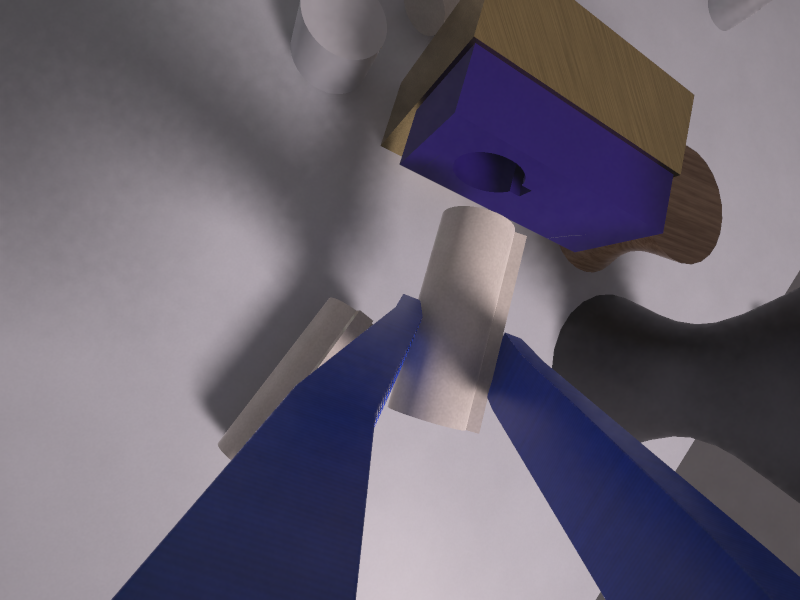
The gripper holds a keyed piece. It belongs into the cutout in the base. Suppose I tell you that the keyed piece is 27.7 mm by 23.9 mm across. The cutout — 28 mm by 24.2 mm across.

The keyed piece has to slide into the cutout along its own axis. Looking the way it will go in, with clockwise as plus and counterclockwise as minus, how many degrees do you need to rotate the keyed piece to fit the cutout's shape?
+15°
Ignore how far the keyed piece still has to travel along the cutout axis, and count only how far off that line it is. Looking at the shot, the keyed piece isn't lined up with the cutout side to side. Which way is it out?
Right
